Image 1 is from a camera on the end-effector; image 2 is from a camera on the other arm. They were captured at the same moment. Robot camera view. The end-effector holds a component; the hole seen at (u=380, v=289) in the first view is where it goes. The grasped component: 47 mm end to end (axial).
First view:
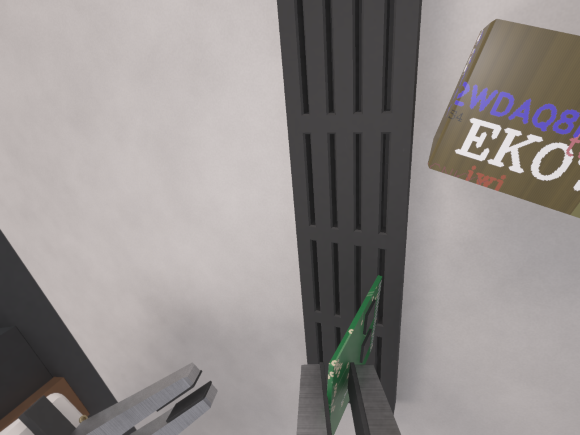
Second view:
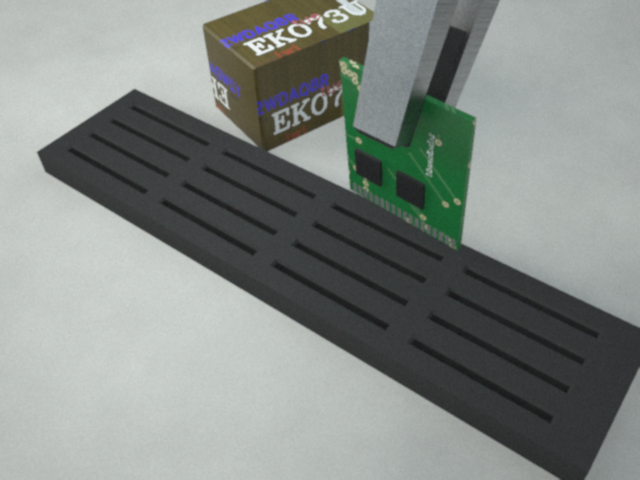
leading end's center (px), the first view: [375, 313]
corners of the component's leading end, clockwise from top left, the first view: [378, 274], [382, 276], [372, 347], [368, 346]
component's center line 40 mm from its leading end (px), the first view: [336, 392]
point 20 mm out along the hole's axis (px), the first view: [371, 320]
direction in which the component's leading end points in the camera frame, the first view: [0.50, -0.39, 0.78]
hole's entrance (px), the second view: [386, 230]
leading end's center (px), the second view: [403, 217]
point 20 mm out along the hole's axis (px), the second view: [389, 180]
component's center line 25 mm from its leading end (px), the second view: [403, 154]
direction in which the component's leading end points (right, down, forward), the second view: [0.09, 0.61, 0.78]
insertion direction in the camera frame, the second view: [0.03, 0.68, 0.73]
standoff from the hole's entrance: 9.2 mm
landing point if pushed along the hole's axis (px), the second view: [401, 239]
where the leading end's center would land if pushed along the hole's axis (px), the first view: [379, 299]

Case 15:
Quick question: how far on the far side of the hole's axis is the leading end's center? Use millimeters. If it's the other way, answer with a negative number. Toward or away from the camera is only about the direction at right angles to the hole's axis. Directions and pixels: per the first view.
5.5

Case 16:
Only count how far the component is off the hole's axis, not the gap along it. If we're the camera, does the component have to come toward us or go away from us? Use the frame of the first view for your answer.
toward us

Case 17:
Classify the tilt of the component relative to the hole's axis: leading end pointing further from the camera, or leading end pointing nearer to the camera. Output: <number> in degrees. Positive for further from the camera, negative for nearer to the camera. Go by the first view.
-1

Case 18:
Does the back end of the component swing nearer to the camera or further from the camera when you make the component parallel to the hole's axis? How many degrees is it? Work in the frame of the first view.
nearer, 1°

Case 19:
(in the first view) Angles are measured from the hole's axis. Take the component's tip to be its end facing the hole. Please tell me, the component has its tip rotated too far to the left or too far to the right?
Too far to the right.

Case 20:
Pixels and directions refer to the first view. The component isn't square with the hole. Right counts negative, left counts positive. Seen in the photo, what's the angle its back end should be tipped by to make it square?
-6°

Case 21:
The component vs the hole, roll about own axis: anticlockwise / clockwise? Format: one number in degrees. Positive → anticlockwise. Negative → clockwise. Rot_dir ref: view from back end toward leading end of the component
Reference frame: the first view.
-5

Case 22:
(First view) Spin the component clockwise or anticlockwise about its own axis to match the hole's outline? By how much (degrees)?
anticlockwise, 5°

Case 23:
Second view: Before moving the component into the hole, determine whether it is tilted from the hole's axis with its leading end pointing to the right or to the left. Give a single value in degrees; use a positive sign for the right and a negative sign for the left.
3

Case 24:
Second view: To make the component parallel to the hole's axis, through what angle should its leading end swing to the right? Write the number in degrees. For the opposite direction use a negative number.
-3
